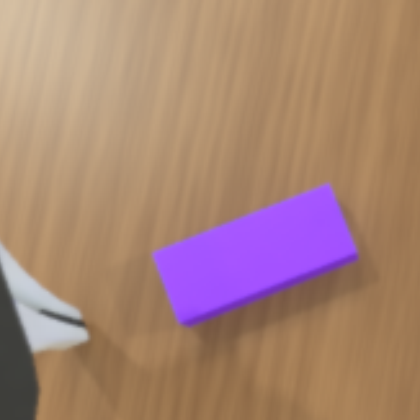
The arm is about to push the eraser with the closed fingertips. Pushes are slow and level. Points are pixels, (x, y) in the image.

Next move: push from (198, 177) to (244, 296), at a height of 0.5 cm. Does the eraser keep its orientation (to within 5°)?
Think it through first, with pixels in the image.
In the image, it goes mostly down.
The center of mass is at (258, 256).
The push's line passes left of the center of mass.
Pushing down, left of the center of mass, turns it counterclockwise.
Answer: No.
